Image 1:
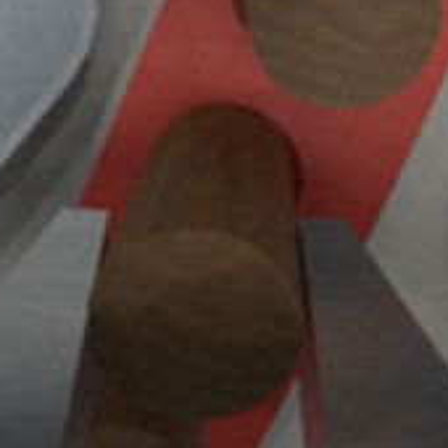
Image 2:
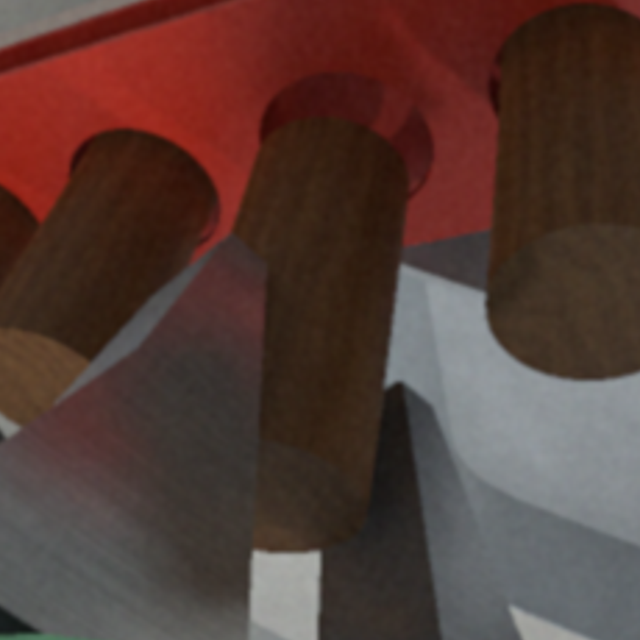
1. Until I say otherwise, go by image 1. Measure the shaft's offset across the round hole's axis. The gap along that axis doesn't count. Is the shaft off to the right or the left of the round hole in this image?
The left
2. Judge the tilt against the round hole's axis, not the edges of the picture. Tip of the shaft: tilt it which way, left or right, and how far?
2° to the left
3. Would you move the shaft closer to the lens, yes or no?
No
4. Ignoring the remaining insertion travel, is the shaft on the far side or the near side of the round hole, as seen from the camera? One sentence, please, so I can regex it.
It is on the near side.
